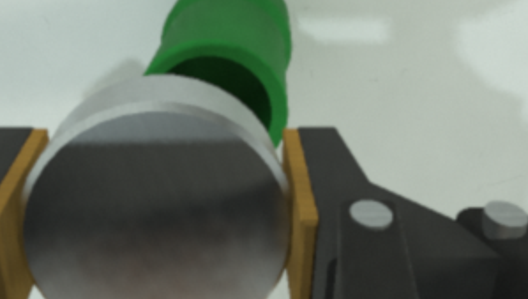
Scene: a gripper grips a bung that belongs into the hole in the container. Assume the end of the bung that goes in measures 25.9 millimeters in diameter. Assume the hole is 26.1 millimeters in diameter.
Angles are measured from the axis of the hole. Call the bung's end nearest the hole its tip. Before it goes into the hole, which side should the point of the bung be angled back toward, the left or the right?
It should be angled back toward the right.
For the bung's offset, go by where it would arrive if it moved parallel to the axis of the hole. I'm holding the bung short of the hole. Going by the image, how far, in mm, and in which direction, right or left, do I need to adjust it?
7.4 mm, right
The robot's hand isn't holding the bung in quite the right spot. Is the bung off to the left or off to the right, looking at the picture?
It's off to the left.
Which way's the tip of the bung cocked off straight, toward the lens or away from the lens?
Away
